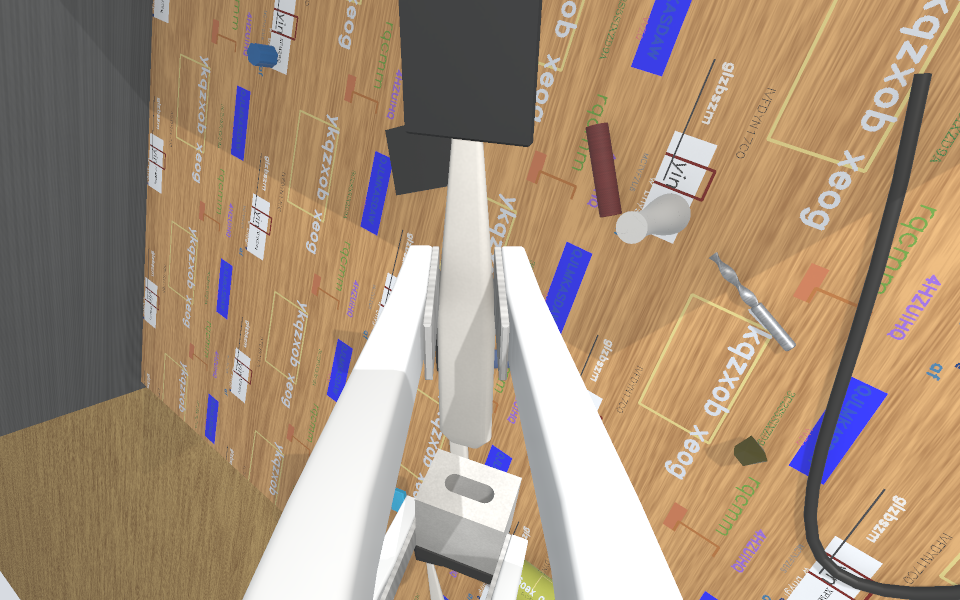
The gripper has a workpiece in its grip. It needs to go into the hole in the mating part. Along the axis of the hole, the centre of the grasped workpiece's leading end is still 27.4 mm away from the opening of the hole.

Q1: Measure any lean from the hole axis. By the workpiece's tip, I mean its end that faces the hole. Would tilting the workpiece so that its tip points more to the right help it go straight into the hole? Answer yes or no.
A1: no
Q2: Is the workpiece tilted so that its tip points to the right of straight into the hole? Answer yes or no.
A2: yes
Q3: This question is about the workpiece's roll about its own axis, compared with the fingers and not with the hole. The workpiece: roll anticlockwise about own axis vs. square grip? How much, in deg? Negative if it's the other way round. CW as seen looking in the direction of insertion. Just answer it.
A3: -20.6
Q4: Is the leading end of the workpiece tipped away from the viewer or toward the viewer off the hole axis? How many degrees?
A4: 13.4° toward
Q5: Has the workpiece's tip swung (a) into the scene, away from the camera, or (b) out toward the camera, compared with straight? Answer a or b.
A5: b
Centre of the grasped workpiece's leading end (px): [465, 441]
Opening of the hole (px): [469, 488]
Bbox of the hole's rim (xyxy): [444, 473, 494, 503]
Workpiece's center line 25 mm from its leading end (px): [465, 377]
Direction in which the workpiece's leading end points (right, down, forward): [-0.02, 0.86, 0.51]
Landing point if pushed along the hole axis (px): [461, 486]
